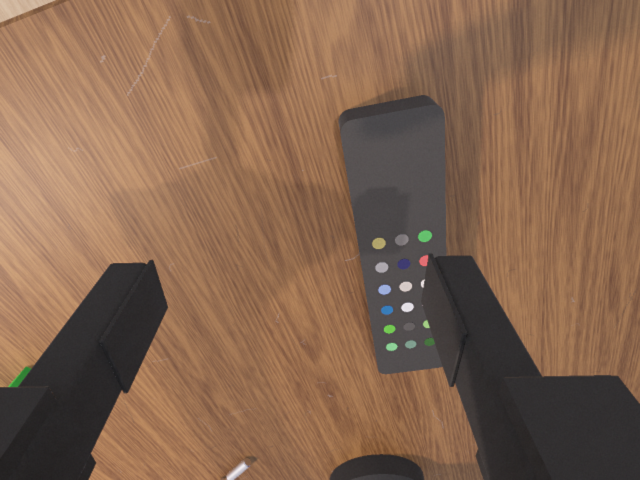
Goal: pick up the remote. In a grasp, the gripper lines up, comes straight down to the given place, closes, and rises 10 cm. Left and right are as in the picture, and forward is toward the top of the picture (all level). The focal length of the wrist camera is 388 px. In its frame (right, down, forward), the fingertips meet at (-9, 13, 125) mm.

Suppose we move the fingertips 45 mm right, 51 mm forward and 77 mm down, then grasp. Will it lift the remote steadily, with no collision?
No

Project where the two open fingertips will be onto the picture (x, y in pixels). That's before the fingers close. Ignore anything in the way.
(304, 73) and (506, 68)

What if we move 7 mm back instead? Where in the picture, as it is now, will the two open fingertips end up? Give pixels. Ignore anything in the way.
(167, 299) and (421, 294)

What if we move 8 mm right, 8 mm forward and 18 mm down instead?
(196, 234) and (438, 228)
